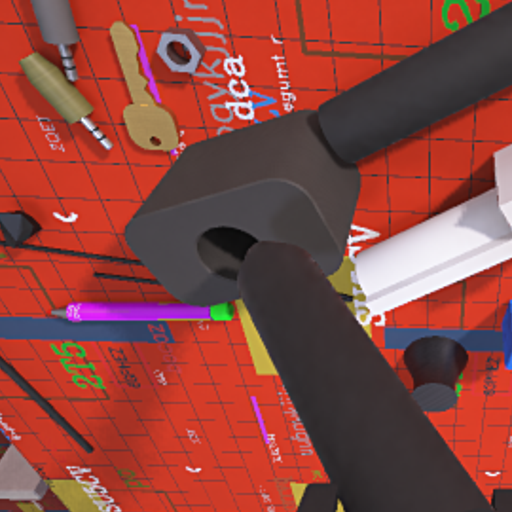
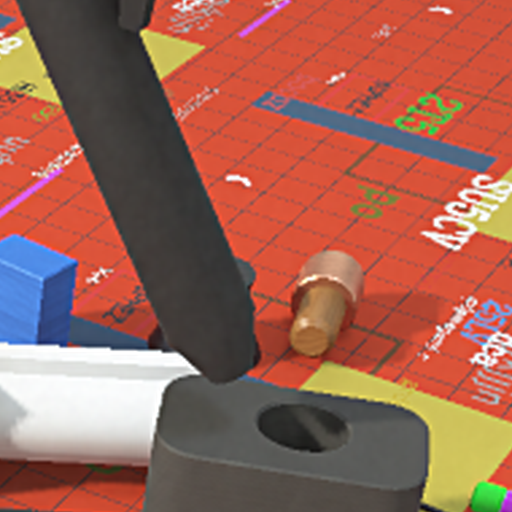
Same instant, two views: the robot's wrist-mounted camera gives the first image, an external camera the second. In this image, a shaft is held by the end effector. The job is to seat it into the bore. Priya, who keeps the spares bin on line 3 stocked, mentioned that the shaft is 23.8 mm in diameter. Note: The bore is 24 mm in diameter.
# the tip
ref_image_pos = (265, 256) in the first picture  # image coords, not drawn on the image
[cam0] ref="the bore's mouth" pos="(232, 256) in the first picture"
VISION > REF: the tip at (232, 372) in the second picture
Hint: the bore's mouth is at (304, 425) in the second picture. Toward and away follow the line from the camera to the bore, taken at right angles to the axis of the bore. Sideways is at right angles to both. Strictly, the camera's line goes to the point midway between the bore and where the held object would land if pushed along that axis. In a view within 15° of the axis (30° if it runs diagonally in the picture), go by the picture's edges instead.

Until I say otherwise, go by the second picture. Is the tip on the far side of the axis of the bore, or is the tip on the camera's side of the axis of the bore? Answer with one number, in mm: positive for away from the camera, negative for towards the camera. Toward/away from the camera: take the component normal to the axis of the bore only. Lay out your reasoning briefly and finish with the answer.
The second picture: tip at (232, 372), bore at (304, 425)
The first picture: tip at (265, 256), bore at (232, 256)
Let g be the gap along the axis, d the offset away from the second picture's camera, and s the offset to the right in the second picture
s ≈ -20.5 mm
In the second picture it looks 10.0 mm out along the axis: 0.86 g + 0.51 d + 0.01 s = 10.0
In the first picture it looks 8.7 mm across the axis (right is positive): 0.75 d - 0.66 s = 8.7
Solving: g = 15.7 mm, d = -6.4 mm
So: -6.4

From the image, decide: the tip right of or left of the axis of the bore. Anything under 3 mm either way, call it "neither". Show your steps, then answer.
Tip at (232, 372), bore at (304, 425)
Gap along the axis ≈ 15.5 mm
Pushed straight in, it lands at (222, 424)
Its miss has a component of 80.1 px left
Scale that way ≈ 3.91 px/mm
Offset = 80.1 / 3.91 = 20.5 mm
So: left

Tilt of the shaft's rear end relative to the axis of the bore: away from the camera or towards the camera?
away

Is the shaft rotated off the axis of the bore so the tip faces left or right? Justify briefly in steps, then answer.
Tip at (232, 372)
50 mm back along its center line: (156, 198)
If it were straight, that would be at (263, 193)
The difference has a component of 105.4 px left
At about 4.13 px/mm, that's 105.4 / 4.13 = 25.5 mm
Its rear end leans asin(25.5 / 50) = 31° that way, so its tip points right
So: right

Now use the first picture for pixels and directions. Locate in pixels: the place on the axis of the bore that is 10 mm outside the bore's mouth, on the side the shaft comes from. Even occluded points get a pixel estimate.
(223, 274)

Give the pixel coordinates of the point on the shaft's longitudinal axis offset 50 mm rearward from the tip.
(318, 345)

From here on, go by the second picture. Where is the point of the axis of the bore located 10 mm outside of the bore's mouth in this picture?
(310, 392)

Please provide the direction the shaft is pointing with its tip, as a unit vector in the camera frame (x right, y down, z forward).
[0.43, 0.81, 0.39]

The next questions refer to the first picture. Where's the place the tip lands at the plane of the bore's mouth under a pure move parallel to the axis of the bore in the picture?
(276, 228)

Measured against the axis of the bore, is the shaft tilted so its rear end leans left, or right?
right
